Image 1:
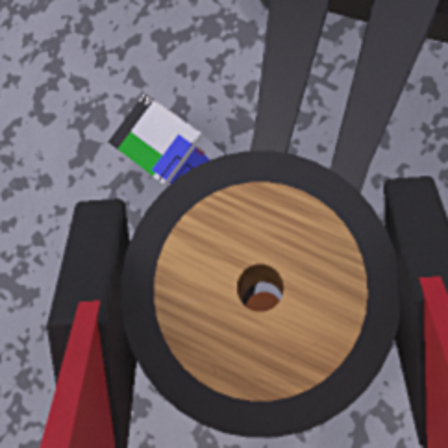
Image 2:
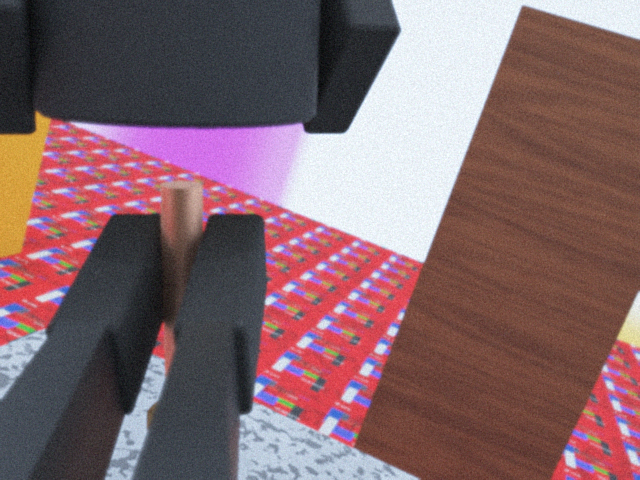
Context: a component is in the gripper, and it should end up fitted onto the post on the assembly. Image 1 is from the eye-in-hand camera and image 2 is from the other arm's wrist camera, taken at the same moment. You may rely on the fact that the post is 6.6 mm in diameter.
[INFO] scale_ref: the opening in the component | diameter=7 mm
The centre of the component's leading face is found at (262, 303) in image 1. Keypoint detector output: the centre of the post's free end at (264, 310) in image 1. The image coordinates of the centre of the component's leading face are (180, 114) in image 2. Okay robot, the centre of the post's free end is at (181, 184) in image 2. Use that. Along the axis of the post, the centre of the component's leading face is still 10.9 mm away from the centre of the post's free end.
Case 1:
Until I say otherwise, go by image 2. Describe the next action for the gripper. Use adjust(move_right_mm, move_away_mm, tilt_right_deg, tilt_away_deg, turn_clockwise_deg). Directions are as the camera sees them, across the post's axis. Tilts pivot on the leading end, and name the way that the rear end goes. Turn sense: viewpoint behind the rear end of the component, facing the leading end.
adjust(0.0, 0.0, 0, 0, 0)
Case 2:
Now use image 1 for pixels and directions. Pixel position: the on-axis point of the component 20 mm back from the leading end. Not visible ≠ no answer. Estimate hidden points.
(260, 289)
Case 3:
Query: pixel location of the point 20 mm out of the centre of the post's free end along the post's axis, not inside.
(261, 297)
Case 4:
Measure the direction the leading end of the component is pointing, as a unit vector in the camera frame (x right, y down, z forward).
[0.04, 0.36, 0.93]
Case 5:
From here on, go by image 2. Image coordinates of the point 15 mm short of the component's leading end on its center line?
(178, 12)
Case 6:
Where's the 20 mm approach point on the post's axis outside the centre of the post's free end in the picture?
(179, 53)
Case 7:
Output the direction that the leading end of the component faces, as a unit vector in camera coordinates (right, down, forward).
[-0.04, 0.96, 0.26]
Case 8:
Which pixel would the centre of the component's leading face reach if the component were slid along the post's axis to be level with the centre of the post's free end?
(181, 184)
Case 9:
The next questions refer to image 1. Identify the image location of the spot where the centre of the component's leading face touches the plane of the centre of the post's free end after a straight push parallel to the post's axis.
(264, 310)
